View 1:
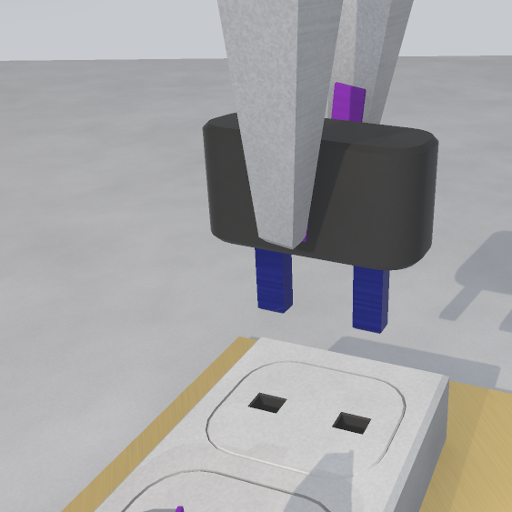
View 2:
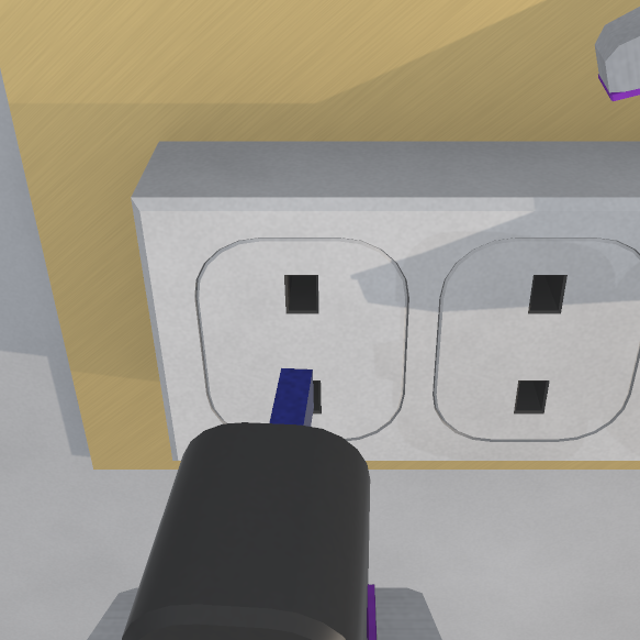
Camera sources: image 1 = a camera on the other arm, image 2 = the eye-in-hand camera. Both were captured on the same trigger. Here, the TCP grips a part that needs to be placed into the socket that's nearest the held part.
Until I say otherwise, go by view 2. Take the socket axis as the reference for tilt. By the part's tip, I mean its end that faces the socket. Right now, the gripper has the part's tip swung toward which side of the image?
Right
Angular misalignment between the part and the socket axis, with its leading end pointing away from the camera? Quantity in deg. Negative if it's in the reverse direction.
0.5
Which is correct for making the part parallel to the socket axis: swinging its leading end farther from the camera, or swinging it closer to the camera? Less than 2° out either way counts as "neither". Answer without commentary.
neither
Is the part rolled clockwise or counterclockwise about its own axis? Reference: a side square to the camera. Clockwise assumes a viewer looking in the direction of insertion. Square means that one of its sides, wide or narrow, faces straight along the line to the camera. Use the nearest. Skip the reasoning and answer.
Counterclockwise
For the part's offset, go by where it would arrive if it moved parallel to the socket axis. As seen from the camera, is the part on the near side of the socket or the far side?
near
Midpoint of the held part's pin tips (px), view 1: (321, 317)
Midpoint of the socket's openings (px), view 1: (308, 412)
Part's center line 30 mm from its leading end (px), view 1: (320, 182)
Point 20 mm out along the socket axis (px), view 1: (303, 342)
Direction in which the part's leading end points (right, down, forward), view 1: [-0.05, 0.92, 0.38]
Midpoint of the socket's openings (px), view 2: (303, 348)
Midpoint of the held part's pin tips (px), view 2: (300, 448)
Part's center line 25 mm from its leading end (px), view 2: (273, 615)
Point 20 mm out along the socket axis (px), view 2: (297, 433)
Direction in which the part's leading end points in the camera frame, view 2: [0.07, -0.50, 0.86]
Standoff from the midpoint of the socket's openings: 28.3 mm
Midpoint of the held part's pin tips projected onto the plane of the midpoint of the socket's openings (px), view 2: (309, 322)
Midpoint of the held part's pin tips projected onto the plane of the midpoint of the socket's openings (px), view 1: (327, 420)
